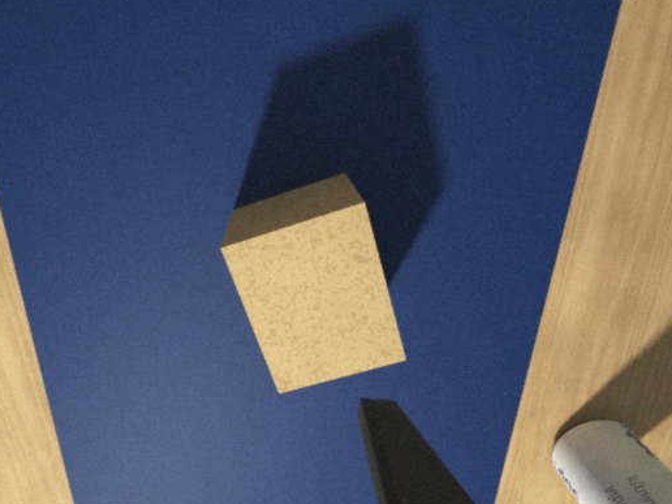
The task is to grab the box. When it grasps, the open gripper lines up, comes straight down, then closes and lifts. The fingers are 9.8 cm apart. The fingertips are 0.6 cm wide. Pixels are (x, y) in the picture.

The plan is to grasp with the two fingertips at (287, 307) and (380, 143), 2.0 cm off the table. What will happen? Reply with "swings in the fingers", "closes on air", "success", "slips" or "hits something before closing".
hits something before closing
